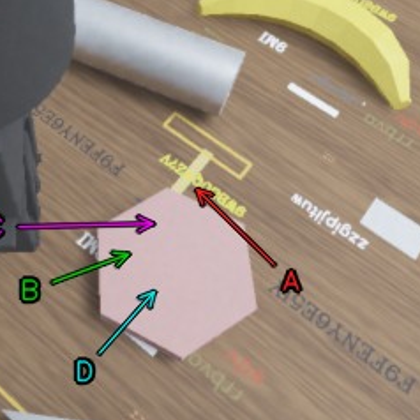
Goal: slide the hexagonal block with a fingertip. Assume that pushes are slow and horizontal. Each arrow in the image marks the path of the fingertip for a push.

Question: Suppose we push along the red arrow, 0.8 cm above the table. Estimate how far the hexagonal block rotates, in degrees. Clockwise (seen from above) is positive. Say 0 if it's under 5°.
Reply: -31
